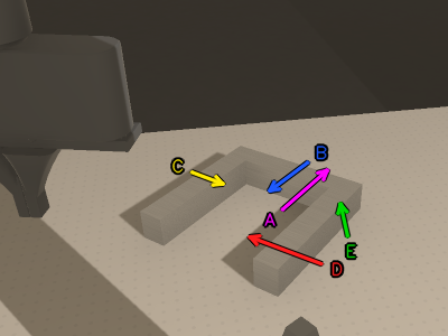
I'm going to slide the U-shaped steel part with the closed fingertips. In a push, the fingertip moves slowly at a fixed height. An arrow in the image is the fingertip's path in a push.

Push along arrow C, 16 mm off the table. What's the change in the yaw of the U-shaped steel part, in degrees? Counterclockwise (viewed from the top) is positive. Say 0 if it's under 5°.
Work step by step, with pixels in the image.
The push goes from (192, 172) to (222, 183).
In the image, it goes mostly right.
The center of mass is at (265, 202).
The push's line passes through the center of mass.
Pushing right, through the center of mass, slides it with almost no turn.
Answer: 0
